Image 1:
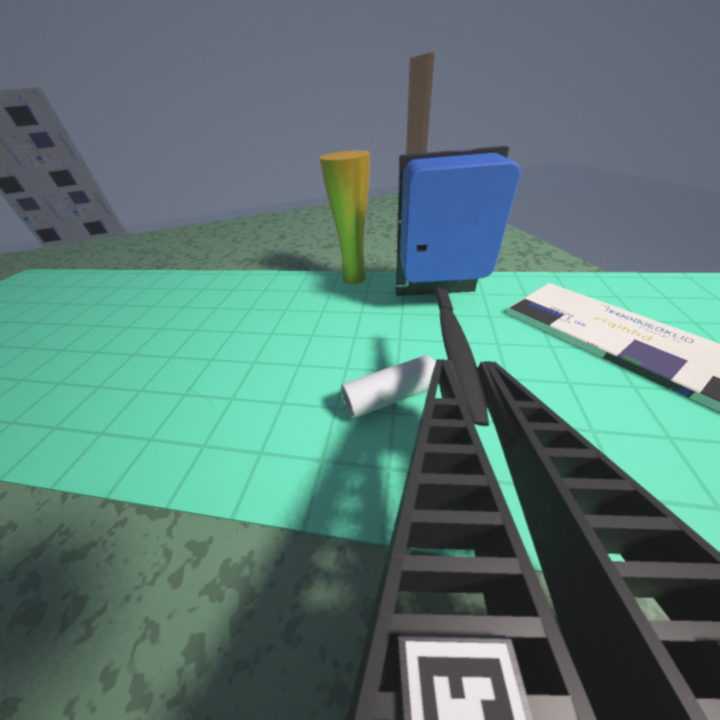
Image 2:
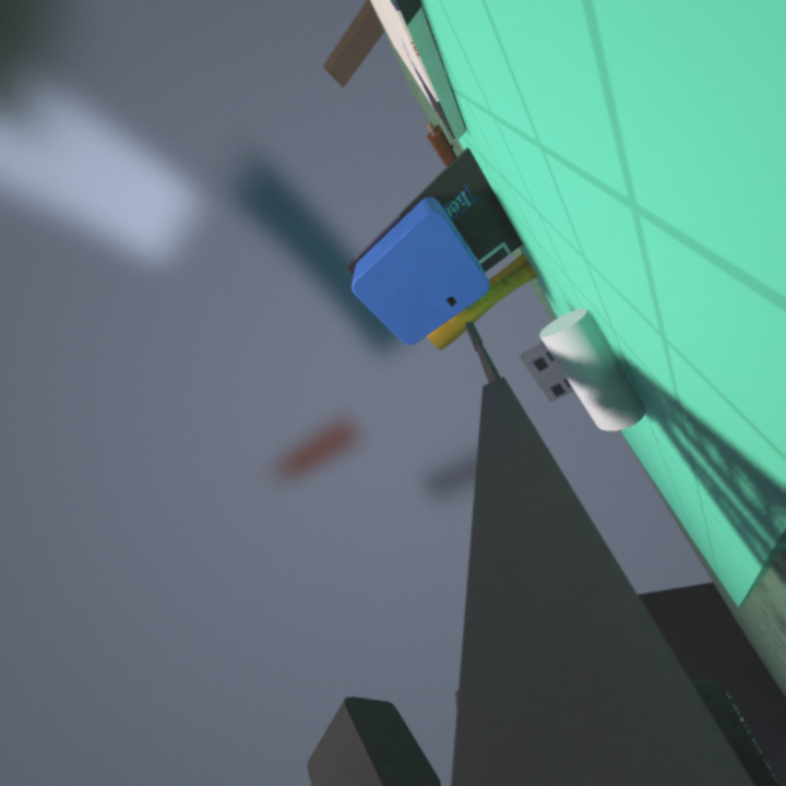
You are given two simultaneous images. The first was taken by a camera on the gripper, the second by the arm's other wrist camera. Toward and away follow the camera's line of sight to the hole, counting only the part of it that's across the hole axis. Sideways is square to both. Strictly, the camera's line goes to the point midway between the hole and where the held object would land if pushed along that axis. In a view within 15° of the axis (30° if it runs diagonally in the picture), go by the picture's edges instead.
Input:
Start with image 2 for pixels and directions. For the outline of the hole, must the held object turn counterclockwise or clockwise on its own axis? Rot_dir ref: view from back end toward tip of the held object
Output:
Counterclockwise

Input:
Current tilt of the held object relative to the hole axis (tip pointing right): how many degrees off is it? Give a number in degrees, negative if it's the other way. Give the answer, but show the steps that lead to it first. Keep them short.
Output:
Tip at [469, 326]
30 mm back along its center line: [487, 365]
If it were straight, that would be at [483, 367]
The difference has a component of 4.6 px right
At about 2.72 px/mm, that's 4.6 / 2.72 = 1.7 mm
Its back end leans asin(1.7 / 30) = 3° that way, so its tip points left
Answer: -3

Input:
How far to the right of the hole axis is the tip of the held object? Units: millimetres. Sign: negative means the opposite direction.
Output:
4.7

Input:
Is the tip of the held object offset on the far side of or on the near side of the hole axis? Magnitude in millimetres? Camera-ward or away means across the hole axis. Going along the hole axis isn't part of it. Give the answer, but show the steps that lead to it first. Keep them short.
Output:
Image 2: tip at [469, 326], hole at [451, 301]
Image 1: tip at [440, 291], hole at [421, 248]
Let g be the gap along the axis, d the offset away from image 2's camera, and s the offset to the right in image 2
s ≈ 4.7 mm
In image 2 it looks 13.2 mm out along the axis: 0.48 g + 0.88 d - 0.02 s = 13.2
In image 1 it looks 22.1 mm out along the axis: 0.41 g - 0.61 d + 0.68 s = 22.1
Solving: g = 37.9 mm, d = -5.5 mm
Answer: Near side, 5.5 mm
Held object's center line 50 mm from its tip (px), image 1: [463, 366]
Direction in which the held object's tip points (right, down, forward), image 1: [0.03, -0.73, 0.68]
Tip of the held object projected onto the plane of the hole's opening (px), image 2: [457, 289]
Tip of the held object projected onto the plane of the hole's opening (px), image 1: [427, 258]

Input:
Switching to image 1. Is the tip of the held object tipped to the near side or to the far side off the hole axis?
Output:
Near side
